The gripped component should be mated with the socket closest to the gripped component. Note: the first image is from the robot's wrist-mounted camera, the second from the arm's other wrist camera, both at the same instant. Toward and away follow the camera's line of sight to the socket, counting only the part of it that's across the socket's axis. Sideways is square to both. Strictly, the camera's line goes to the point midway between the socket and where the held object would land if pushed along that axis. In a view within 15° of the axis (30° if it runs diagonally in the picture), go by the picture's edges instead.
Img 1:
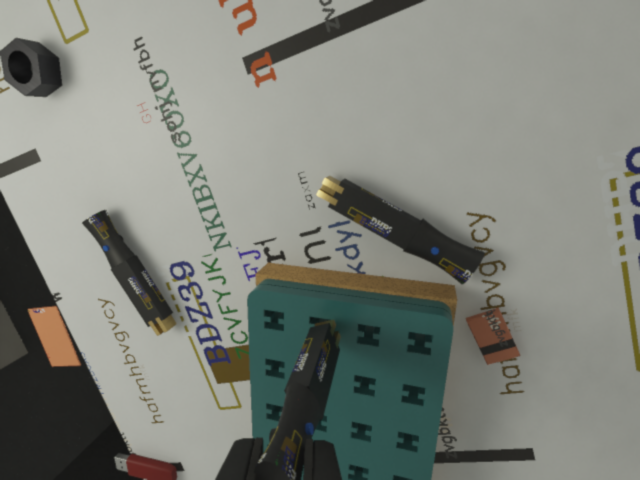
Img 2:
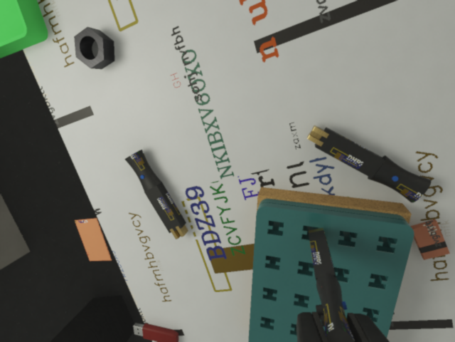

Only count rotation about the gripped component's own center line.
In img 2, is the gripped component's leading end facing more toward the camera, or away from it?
Away
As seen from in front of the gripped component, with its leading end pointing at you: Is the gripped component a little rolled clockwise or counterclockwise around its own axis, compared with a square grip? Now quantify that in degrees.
Clockwise, 22 deg
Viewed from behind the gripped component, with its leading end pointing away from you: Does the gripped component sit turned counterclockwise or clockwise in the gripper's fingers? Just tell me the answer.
Counterclockwise
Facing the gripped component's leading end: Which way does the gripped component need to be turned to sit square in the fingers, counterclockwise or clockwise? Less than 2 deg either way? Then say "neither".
Counterclockwise
